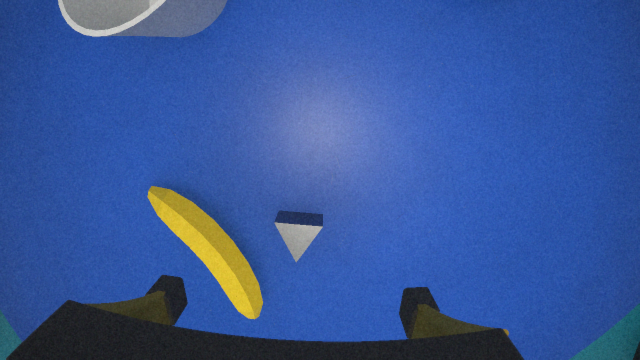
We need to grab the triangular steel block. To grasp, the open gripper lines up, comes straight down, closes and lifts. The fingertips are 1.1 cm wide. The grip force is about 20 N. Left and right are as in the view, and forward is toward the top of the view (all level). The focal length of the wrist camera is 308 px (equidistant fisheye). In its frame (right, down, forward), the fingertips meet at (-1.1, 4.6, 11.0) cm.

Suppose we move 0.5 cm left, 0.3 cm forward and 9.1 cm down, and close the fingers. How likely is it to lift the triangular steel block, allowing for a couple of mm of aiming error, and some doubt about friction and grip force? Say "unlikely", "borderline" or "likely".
borderline

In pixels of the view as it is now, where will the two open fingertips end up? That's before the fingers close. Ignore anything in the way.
(231, 210) and (360, 214)

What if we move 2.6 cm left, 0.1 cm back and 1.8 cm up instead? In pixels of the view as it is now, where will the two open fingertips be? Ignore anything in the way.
(113, 309) and (335, 338)

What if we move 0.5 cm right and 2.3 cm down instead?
(213, 265) and (400, 272)

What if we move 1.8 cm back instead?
(194, 325) and (394, 336)

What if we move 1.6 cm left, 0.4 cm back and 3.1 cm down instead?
(181, 260) and (351, 271)
